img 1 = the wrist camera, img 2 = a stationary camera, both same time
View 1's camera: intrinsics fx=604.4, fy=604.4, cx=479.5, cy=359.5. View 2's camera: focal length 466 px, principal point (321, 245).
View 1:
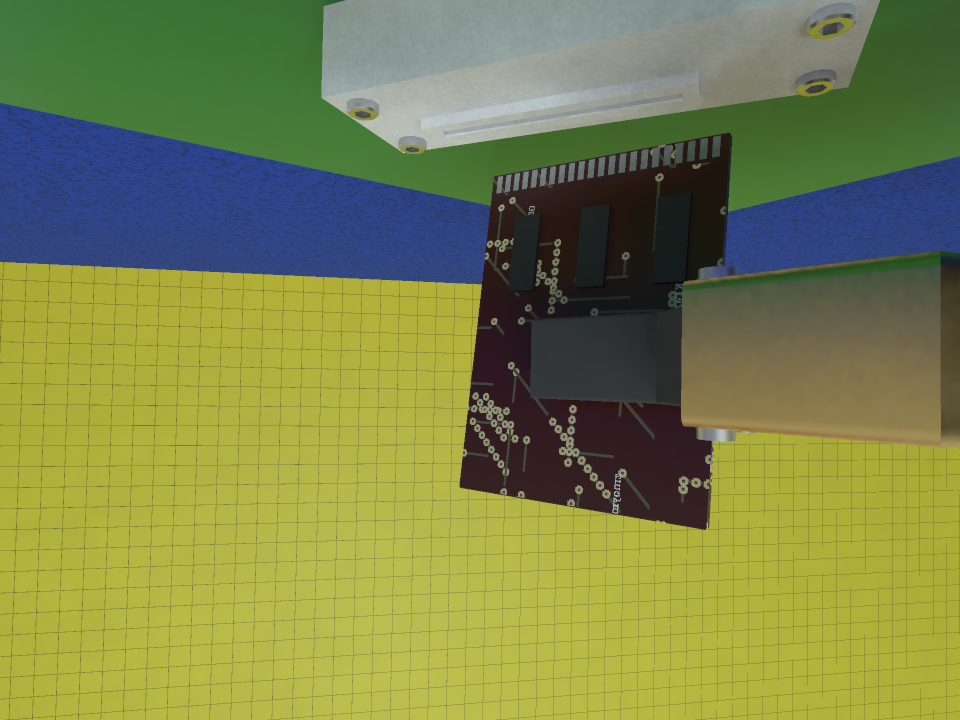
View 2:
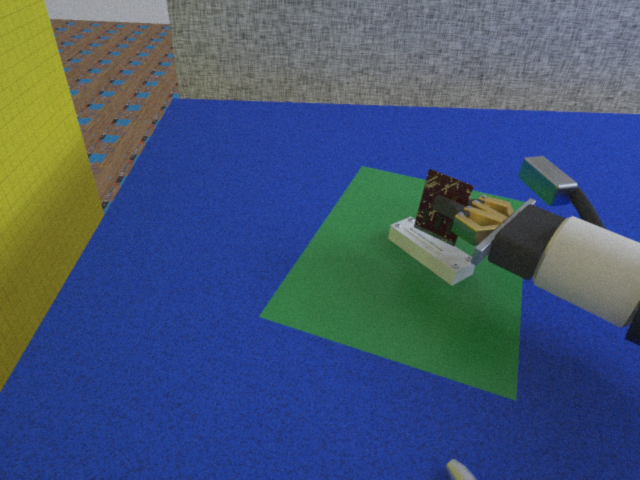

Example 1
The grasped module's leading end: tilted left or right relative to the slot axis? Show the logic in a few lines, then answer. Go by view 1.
Leading end at (599, 158)
50 mm back along its center line: (575, 430)
If it were straight, that would be at (596, 430)
The difference has a component of 21.2 px left
At about 5.72 px/mm, that's 21.2 / 5.72 = 3.7 mm
Its back end leans asin(3.7 / 50) = 4° that way, so its leading end points right
Answer: right
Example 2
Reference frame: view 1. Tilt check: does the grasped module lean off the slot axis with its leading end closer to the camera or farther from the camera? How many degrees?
7° farther
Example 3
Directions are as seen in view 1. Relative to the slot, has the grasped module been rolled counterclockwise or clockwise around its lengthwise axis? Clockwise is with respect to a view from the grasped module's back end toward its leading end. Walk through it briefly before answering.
Across its leading end, its midline runs from (497, 177) to (728, 134)
Matched to the slot, that would run from (487, 167) to (732, 147)
So it's rolled about 11° counterclockwise
Answer: counterclockwise
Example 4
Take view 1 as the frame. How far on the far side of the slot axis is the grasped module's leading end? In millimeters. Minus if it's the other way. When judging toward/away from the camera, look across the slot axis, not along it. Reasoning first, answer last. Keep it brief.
View 1: leading end at (599, 158), slot at (553, 117)
View 2: leading end at (433, 236), slot at (425, 239)
Let g be the gap along the axis, d the offset away from view 1's camera, and s the offset to the right in view 1
s ≈ 8.7 mm
In view 1 it looks 7.2 mm out along the axis: 0.92 g + 0.4 d - 0.02 s = 7.2
In view 2 it looks 6.9 mm across the axis (right is positive): -0.78 d + 0.63 s = 6.9
Solving: g = 8.8 mm, d = -1.8 mm
Answer: -1.8
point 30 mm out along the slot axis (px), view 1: (550, 274)
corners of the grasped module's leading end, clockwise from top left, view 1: (495, 175), (727, 131), (730, 136), (499, 178)
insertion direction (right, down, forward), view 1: [0.02, -1.00, 0.03]
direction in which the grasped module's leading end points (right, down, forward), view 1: [0.11, -0.99, 0.13]
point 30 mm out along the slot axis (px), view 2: (431, 214)
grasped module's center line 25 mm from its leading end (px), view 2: (440, 213)
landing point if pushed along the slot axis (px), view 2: (431, 243)
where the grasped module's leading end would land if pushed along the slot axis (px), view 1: (600, 110)
